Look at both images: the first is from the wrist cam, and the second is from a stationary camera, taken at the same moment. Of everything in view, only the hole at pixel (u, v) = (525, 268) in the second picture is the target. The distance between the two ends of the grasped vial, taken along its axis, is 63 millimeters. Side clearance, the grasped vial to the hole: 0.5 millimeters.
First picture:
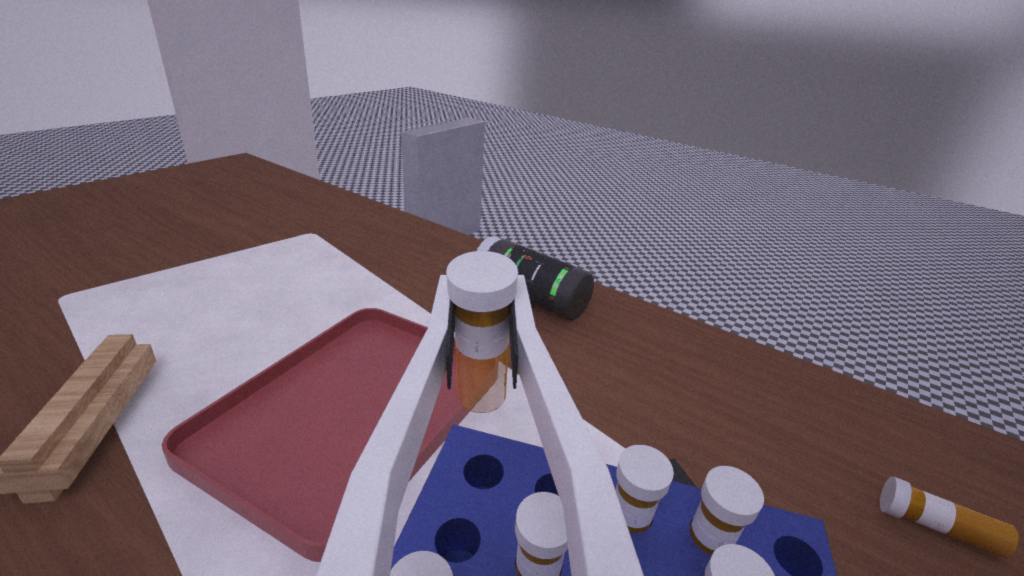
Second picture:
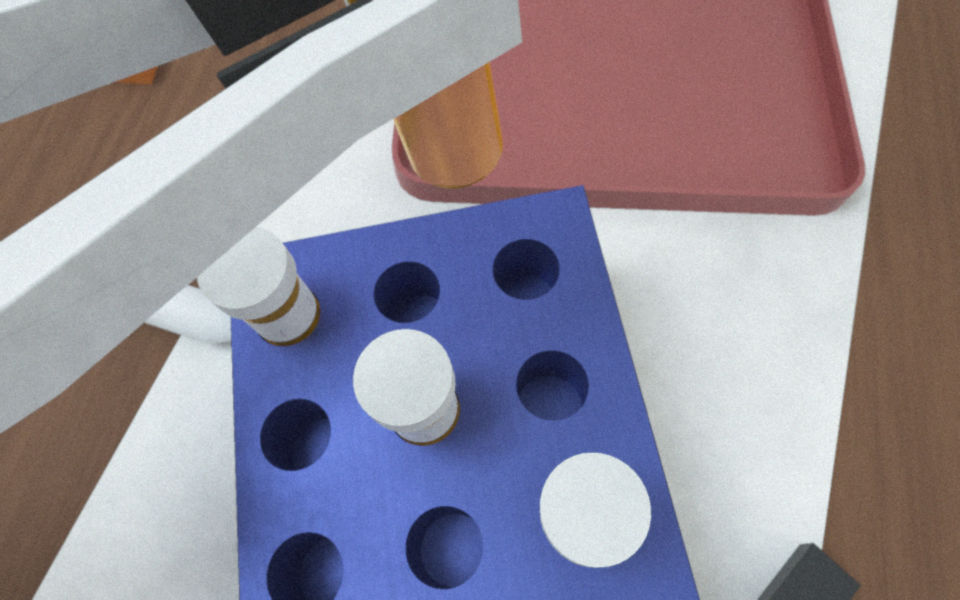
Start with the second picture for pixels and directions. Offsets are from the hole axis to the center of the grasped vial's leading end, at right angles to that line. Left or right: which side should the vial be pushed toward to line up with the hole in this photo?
right
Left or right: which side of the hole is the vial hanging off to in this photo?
left
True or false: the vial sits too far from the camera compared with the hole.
False
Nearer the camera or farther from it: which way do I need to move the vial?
Farther from it.
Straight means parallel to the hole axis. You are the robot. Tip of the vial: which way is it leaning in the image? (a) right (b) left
a
